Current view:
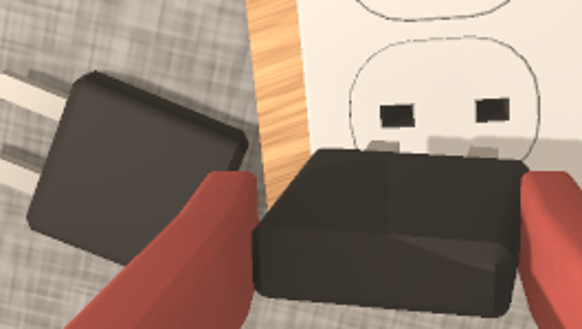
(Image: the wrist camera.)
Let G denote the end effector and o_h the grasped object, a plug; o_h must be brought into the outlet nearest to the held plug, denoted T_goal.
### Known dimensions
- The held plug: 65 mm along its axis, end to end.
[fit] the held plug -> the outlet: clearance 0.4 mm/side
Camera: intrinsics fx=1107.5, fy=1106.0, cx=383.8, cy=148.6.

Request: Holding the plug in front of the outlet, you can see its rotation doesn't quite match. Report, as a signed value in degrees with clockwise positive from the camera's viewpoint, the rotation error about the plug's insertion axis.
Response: +4 degrees
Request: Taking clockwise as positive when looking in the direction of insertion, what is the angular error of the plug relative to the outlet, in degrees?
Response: 4°
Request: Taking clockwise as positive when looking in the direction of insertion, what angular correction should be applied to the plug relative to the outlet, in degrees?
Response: -4°
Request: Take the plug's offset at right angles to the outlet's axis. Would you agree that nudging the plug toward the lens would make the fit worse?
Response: No
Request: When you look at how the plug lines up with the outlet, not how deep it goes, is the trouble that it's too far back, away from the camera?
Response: Yes
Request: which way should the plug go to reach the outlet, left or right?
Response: right
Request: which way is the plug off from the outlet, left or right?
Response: left
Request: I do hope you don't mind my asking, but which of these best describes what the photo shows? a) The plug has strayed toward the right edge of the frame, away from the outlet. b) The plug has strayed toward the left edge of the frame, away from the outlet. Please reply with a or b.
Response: b
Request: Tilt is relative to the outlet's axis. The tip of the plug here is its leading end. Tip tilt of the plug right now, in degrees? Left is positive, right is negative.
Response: -10°
